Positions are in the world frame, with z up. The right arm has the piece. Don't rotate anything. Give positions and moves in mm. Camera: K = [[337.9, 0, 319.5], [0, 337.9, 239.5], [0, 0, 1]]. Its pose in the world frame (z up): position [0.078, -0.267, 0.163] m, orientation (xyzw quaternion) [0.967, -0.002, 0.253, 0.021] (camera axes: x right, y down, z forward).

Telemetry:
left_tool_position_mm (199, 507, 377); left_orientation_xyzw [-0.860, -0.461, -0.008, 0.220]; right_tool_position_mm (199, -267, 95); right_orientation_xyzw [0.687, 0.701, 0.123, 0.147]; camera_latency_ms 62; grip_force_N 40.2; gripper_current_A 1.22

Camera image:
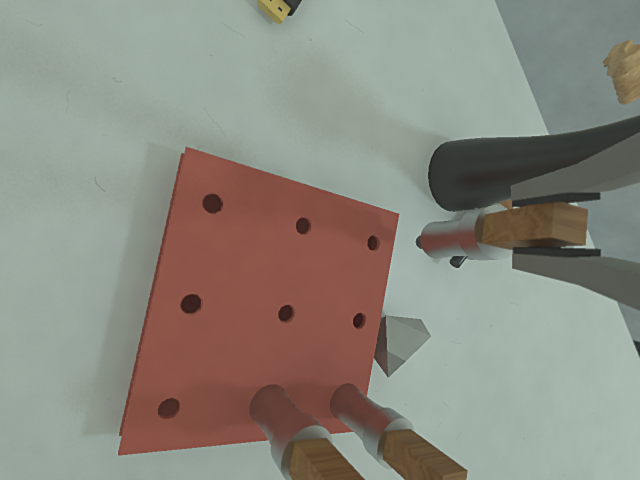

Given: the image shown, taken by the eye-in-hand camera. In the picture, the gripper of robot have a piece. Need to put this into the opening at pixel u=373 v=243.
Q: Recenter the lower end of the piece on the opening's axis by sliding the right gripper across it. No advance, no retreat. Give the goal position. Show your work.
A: Now at (199, -267, 95)
Move by (-21, -1, 0)
x: 199 - 21 = 178
y: -267 - 1 = -268
z: 95 + 0 = 95
Answer: (178, -268, 95)
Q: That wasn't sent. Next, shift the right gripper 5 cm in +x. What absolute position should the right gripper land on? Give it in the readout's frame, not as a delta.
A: (249, -267, 95)
